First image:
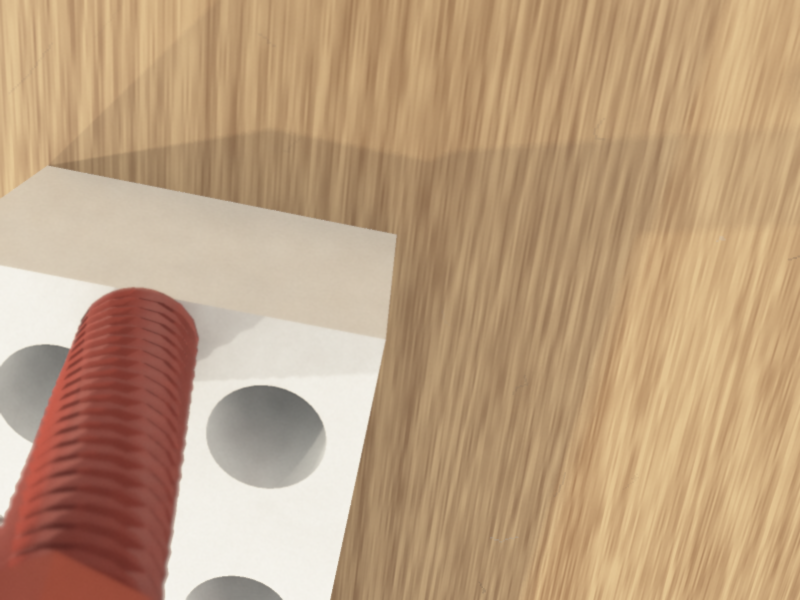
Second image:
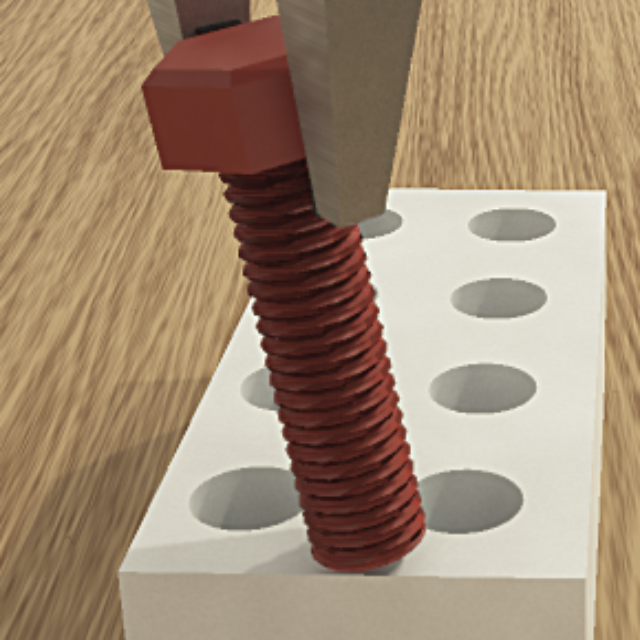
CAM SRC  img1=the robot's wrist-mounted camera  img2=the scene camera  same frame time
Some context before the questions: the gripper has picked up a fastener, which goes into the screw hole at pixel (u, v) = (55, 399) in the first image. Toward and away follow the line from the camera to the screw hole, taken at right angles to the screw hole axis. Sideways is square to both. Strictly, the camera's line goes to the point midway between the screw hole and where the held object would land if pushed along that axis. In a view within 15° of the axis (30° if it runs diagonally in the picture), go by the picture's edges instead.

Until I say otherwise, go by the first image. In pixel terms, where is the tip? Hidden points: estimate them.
(139, 337)

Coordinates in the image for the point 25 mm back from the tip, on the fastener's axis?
(118, 420)

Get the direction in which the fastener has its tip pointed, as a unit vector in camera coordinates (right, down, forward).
[-0.13, -0.45, 0.89]

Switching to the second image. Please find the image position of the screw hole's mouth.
(462, 500)

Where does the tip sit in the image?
(370, 541)

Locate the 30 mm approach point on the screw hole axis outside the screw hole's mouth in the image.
(458, 348)

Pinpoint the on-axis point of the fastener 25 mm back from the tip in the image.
(339, 409)

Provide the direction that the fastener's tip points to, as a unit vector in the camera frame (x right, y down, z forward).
[0.16, 0.93, 0.33]

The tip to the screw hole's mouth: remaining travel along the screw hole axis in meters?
0.002 m

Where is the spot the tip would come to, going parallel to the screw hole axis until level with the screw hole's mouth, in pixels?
(370, 550)

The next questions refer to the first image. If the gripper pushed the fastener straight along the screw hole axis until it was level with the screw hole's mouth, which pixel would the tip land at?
(142, 333)

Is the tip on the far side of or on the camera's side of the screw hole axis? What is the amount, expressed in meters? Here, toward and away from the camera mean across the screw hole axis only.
0.021 m to the camera's side

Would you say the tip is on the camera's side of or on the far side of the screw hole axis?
Camera's side

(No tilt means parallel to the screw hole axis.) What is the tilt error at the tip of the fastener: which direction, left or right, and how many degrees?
Left, 9°

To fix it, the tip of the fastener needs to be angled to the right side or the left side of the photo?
It needs to be angled to the right side.

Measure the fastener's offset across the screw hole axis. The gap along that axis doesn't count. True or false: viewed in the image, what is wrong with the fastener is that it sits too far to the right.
True

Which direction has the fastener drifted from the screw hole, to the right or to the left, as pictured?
It has drifted to the right.

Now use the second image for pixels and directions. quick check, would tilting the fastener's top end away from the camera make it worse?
yes

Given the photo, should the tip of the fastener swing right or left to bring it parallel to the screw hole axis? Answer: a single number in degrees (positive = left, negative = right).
9

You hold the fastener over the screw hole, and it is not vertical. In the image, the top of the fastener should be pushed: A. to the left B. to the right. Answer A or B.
B

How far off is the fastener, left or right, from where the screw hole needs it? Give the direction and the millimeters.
16 mm left

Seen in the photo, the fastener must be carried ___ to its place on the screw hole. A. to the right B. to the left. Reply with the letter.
A
